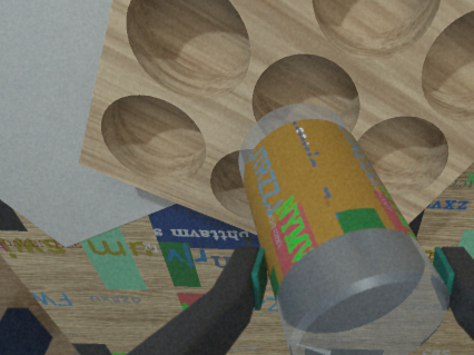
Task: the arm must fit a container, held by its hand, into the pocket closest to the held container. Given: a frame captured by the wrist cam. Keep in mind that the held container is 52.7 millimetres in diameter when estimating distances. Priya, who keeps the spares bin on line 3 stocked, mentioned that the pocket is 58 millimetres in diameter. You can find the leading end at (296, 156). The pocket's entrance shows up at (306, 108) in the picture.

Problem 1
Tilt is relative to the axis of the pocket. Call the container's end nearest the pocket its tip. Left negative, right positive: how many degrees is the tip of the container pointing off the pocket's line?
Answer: -16°

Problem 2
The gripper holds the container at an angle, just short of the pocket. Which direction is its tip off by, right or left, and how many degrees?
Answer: Left, 16 degrees

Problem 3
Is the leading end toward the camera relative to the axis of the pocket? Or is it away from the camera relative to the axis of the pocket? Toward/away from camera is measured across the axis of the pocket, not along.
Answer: toward

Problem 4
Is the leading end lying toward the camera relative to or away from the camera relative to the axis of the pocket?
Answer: toward

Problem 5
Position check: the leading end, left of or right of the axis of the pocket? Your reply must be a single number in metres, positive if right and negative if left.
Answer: -0.003

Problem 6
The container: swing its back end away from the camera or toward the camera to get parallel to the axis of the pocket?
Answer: away

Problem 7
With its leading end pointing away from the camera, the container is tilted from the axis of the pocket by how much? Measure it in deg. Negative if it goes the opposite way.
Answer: 3

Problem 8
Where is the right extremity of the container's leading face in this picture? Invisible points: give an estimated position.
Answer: (346, 152)

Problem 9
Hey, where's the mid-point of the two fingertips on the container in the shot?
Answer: (349, 263)

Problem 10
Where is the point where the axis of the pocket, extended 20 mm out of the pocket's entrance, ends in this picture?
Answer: (304, 129)

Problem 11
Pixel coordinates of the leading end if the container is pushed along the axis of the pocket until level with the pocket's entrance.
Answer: (300, 98)

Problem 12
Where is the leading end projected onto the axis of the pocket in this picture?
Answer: (302, 167)

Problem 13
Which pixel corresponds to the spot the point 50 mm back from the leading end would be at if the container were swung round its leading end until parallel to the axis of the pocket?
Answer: (290, 235)

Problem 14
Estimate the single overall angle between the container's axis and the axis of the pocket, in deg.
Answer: 17°
